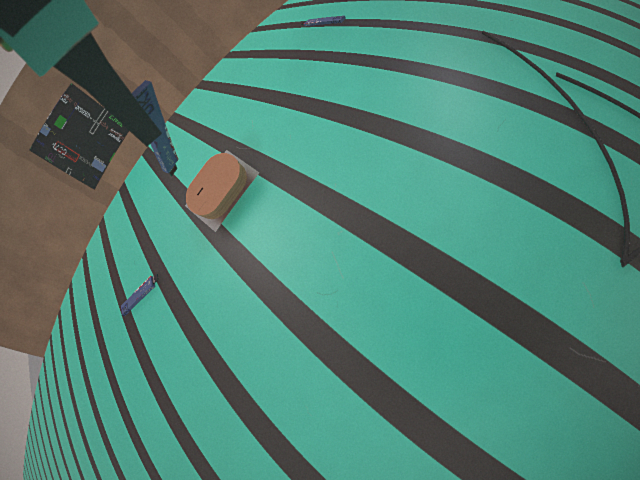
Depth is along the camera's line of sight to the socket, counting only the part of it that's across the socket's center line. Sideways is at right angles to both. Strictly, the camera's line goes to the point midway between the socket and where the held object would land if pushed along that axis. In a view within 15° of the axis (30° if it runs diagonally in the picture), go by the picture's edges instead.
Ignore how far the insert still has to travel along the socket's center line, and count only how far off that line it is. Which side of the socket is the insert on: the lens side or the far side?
the lens side
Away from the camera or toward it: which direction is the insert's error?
Toward the camera.
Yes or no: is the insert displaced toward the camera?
Yes
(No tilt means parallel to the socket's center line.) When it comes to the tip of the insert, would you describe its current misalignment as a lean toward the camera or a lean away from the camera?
Away
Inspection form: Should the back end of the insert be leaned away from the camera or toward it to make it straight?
The back end should be leaned 6.1° away from the camera.
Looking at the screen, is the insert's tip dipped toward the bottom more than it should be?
Yes
